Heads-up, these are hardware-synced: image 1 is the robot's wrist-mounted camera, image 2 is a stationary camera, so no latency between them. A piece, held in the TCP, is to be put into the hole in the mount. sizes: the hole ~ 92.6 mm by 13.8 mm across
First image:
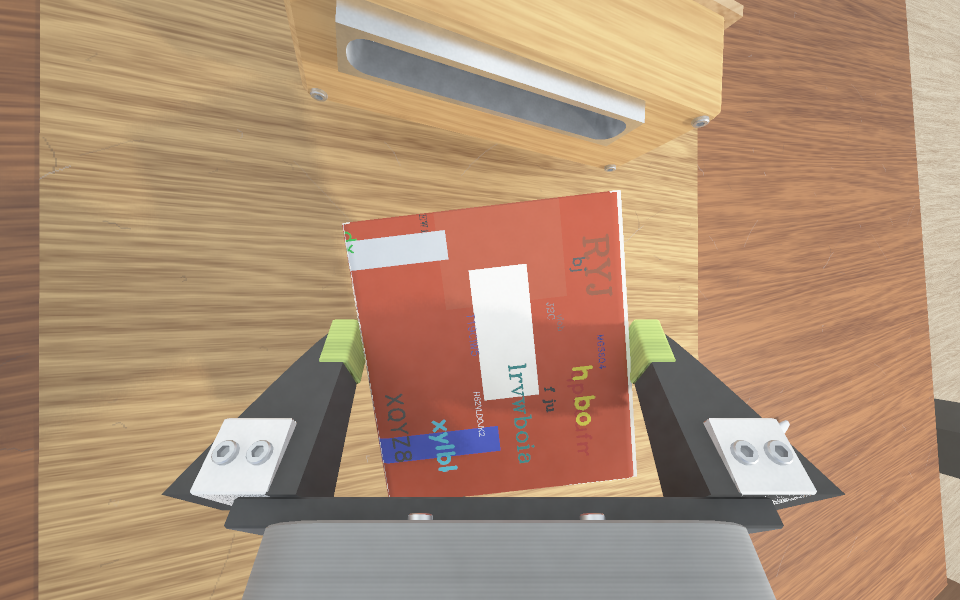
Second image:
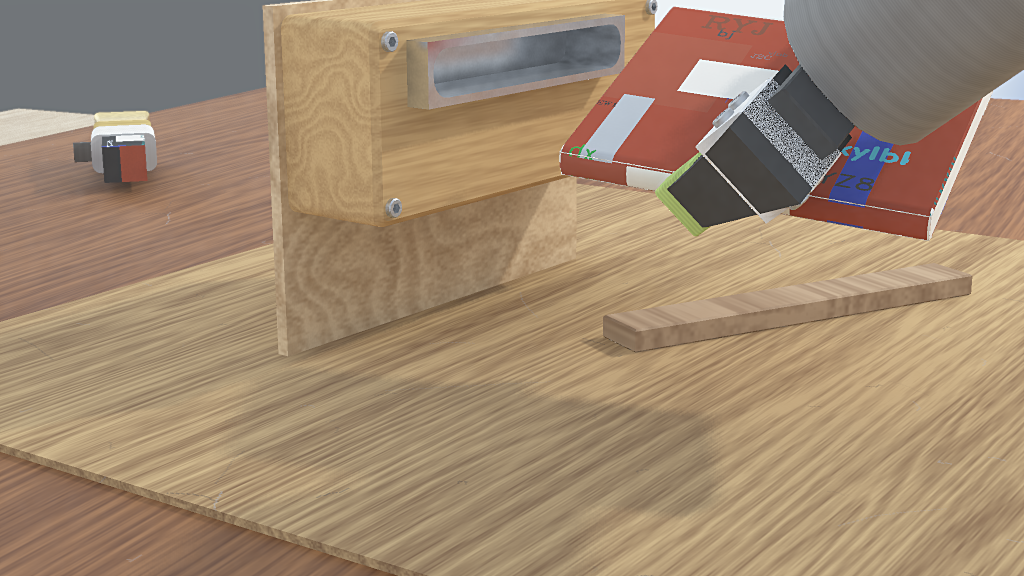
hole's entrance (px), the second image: (534, 58)
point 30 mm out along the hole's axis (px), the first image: (499, 193)
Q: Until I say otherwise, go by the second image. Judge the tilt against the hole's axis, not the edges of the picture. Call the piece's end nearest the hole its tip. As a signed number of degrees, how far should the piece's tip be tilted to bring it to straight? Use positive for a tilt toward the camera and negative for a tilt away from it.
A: -13°
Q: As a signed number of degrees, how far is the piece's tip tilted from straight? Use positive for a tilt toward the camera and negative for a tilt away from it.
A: +13°
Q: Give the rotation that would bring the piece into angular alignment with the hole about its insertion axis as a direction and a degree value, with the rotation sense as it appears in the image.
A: clockwise 21 deg
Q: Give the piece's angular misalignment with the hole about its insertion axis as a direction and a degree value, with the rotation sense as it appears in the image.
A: anticlockwise 21 deg
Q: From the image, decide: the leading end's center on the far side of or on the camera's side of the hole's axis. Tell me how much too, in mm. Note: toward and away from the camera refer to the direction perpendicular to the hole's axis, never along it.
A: camera's side, 4 mm
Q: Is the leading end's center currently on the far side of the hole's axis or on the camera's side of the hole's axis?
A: camera's side
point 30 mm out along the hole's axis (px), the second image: (618, 66)
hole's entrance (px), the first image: (504, 99)
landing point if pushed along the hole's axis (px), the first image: (484, 103)
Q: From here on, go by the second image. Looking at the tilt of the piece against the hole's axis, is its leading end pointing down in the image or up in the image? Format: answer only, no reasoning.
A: up
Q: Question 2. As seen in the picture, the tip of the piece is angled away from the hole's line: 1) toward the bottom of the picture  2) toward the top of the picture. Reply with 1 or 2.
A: 2
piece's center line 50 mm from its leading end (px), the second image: (792, 111)
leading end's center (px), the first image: (479, 208)
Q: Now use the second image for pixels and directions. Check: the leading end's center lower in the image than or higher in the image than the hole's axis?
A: lower
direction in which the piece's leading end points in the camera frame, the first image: [-0.12, -0.98, -0.14]
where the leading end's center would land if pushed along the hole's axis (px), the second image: (524, 75)
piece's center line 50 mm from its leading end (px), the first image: (496, 358)
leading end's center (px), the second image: (621, 85)
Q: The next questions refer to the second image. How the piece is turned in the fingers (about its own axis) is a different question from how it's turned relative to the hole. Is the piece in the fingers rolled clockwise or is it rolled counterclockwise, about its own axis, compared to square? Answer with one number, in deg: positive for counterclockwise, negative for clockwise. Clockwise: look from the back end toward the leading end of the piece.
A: 0
